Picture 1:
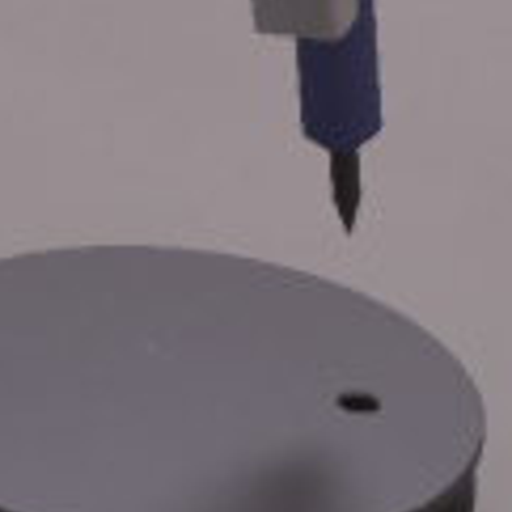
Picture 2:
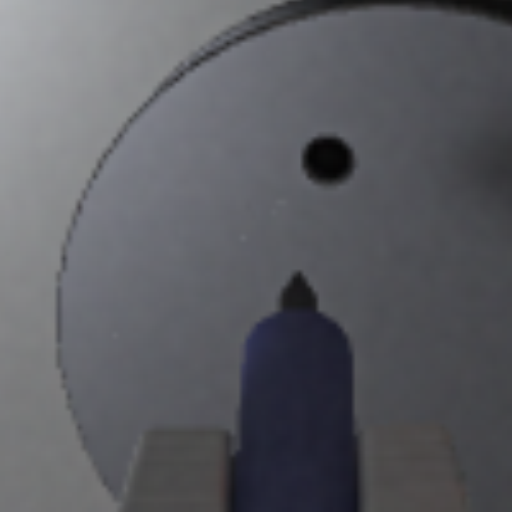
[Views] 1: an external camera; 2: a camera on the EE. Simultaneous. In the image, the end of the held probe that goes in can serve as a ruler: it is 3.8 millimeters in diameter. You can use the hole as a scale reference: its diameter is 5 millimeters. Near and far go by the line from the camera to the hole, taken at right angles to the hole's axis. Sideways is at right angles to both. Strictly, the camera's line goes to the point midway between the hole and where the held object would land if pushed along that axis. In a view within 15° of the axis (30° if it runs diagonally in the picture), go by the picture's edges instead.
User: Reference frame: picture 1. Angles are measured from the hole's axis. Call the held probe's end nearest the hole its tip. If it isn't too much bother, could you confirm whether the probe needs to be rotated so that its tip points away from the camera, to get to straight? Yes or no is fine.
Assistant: No
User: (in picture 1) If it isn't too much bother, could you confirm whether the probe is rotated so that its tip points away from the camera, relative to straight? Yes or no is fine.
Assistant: Yes
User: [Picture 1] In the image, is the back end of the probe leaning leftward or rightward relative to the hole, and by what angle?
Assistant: Leftward, 9°
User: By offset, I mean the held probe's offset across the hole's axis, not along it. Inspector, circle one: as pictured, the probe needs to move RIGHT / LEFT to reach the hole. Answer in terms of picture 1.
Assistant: Right
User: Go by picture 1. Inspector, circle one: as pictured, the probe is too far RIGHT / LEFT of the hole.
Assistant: Left
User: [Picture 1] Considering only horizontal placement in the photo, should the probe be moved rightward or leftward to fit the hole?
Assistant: It should be moved rightward.
